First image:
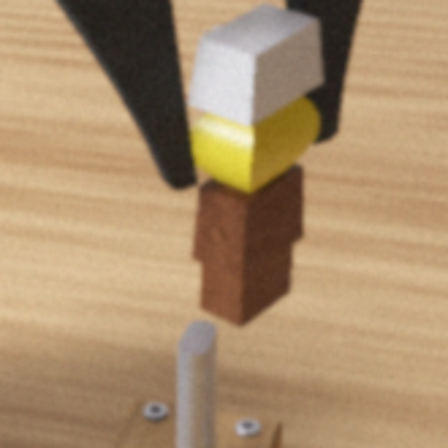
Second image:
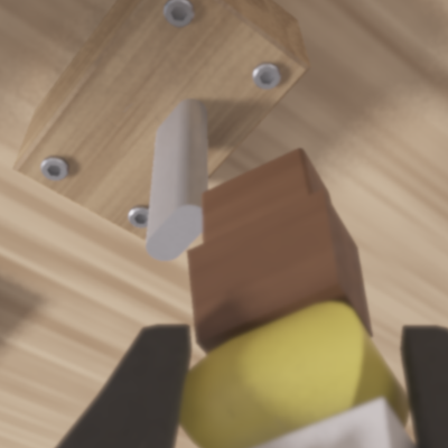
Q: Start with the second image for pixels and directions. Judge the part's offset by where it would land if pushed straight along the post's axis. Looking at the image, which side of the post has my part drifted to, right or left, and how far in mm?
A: Right, 12.5 mm

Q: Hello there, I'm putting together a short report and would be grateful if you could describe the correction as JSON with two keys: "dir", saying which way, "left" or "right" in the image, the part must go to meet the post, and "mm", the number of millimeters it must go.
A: {"dir": "left", "mm": 12.5}

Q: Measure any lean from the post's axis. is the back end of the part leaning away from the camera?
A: yes

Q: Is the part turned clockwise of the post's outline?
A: Yes.

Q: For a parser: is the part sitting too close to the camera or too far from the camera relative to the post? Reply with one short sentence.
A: It is too close to the camera.

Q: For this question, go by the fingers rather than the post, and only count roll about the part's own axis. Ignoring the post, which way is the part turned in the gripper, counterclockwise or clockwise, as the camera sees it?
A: It's turned counterclockwise in the gripper.

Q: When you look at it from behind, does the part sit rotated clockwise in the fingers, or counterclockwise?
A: counterclockwise
